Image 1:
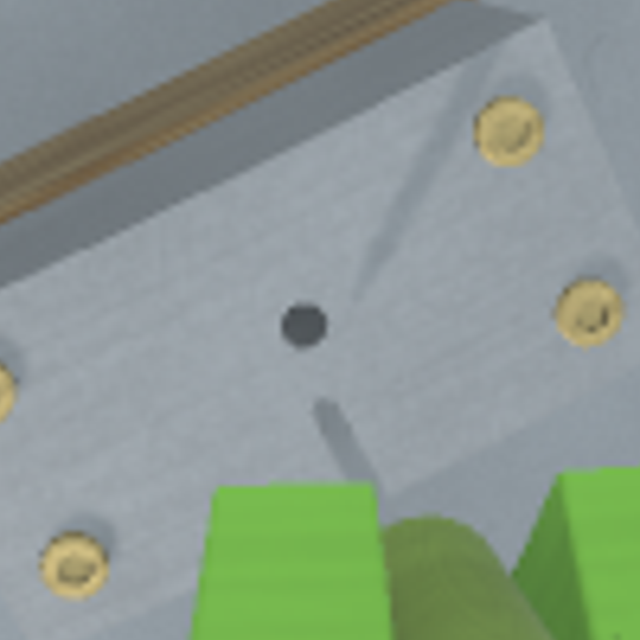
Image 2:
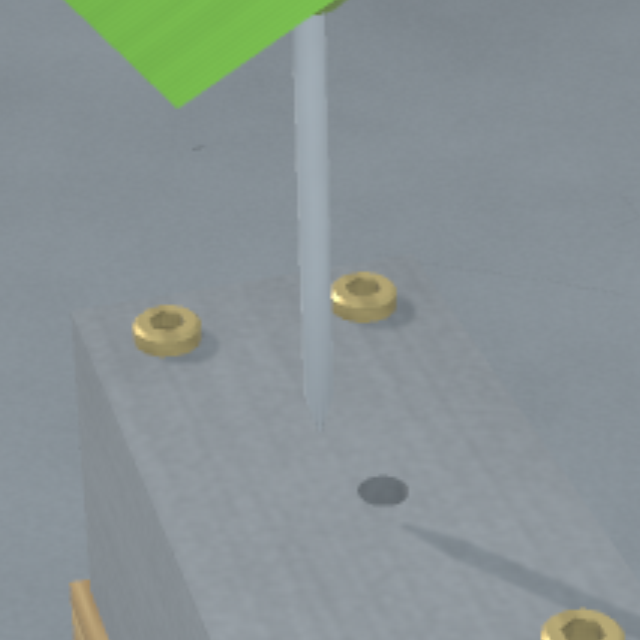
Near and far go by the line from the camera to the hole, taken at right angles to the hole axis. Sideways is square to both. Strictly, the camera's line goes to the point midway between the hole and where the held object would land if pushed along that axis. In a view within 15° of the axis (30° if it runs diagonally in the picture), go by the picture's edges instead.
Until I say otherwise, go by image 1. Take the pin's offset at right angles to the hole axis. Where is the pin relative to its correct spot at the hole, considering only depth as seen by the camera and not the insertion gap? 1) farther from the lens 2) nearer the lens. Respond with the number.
1
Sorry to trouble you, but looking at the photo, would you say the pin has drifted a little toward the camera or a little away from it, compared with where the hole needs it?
away
